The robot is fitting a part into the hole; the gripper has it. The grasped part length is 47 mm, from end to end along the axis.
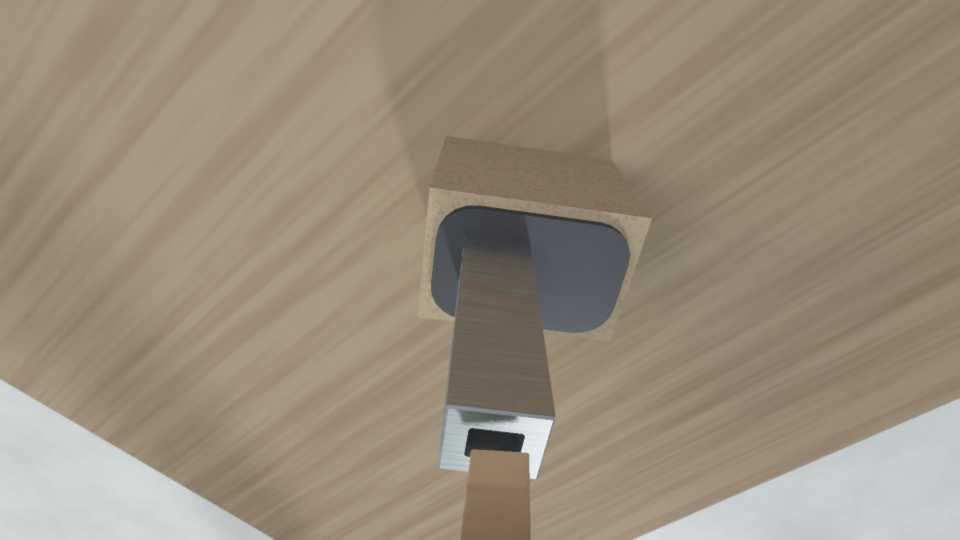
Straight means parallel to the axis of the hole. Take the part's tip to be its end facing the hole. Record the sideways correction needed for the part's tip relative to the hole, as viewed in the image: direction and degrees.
Left, 3.1°

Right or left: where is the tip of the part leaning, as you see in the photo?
right

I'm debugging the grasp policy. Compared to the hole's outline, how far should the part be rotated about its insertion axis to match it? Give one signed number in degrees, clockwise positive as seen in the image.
8.3°

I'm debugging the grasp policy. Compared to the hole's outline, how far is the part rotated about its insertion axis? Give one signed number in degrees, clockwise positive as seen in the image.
-8.3°

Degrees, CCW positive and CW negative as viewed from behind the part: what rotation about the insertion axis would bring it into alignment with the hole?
-8.3°

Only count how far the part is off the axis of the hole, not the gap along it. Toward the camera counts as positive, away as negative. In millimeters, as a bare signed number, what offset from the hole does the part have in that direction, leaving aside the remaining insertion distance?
1

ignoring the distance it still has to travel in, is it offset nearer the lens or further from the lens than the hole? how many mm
nearer the lens, 1 mm

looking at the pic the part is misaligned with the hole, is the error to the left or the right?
to the right

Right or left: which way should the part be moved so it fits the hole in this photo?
left

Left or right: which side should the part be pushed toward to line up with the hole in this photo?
left
